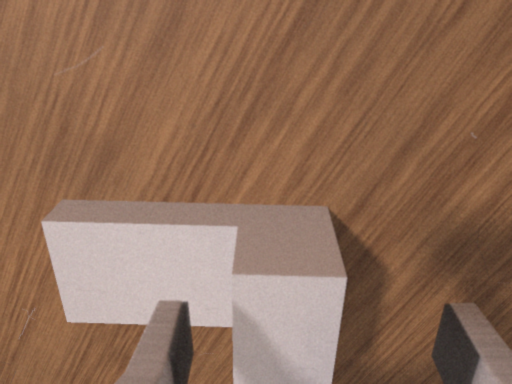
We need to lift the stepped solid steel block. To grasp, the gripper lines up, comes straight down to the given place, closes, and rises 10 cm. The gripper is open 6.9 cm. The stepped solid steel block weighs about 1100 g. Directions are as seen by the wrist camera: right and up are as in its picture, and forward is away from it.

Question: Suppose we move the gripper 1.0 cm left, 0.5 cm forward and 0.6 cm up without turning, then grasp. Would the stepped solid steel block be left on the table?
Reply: Yes

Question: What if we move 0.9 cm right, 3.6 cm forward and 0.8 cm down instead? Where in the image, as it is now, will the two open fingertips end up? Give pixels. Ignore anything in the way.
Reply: (231, 318) and (418, 319)

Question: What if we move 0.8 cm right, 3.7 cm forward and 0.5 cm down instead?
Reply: (228, 308) and (413, 310)
